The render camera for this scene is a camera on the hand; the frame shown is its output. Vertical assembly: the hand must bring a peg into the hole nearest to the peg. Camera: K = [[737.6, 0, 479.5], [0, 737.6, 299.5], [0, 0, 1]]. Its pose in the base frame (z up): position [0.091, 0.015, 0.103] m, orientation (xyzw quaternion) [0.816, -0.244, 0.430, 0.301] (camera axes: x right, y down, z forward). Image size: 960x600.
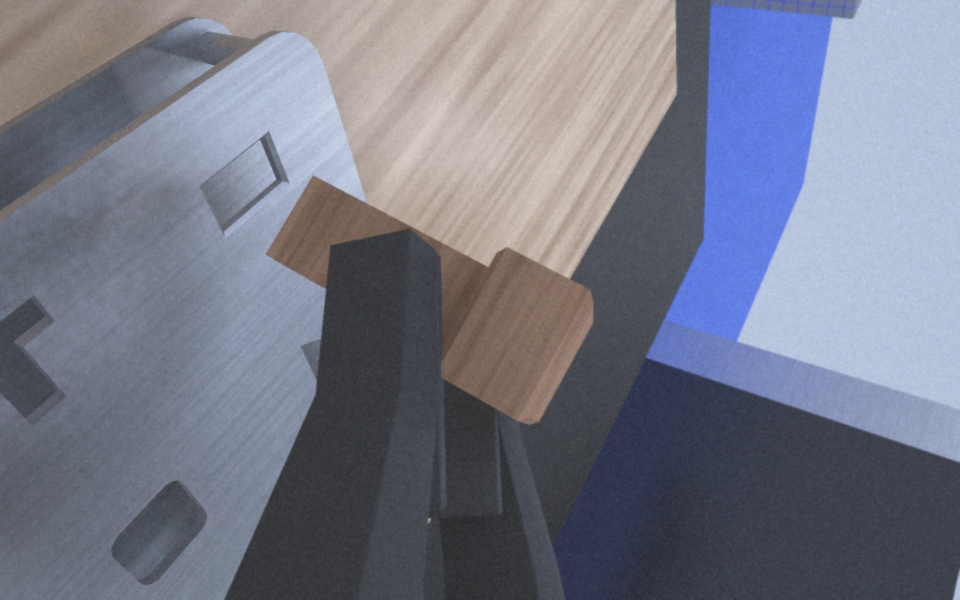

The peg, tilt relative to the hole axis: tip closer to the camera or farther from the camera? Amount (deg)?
closer, 14°
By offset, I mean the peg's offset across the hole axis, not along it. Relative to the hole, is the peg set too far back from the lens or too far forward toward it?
Too far forward toward the lens, 1.9 mm.
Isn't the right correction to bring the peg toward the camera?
No
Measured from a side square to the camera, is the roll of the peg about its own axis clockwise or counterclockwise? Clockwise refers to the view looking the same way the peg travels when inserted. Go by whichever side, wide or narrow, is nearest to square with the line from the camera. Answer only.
clockwise
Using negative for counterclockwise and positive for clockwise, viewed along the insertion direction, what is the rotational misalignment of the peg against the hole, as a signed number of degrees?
-29°
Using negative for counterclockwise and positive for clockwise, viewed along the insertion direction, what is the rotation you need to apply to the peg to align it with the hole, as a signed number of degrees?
+29°
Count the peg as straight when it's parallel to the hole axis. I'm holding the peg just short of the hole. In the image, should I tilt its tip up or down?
Down
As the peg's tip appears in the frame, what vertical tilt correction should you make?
Tip tilted down
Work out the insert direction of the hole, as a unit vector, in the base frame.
[0.00, 0.00, -1.00]
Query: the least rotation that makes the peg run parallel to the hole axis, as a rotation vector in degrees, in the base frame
[-17, -1, 0]
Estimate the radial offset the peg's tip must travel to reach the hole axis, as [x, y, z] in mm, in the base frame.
[3.5, 0.5, 0.0]
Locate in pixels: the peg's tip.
x=300, y=222
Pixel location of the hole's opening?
x=247, y=184
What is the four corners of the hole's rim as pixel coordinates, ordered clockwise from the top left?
x=204, y=187, x=267, y=137, x=285, y=182, x=227, y=232
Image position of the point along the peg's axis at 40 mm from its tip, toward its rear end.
x=559, y=363
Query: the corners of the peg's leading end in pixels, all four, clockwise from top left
x=313, y=175, x=331, y=193, x=287, y=267, x=265, y=254
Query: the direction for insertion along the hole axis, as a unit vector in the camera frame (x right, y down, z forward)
[-0.85, -0.28, 0.45]
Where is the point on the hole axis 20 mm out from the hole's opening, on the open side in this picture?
x=352, y=215
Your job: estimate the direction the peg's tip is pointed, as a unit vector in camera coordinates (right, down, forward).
[-0.86, -0.46, 0.22]
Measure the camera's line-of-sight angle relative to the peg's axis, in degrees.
63°
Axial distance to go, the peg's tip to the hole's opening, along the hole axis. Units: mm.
13.3 mm
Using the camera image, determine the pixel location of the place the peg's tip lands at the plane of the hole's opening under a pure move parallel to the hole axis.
x=231, y=201
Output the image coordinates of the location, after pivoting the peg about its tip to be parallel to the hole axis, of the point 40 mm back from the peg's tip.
x=563, y=306
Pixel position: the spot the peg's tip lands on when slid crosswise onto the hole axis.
x=315, y=204
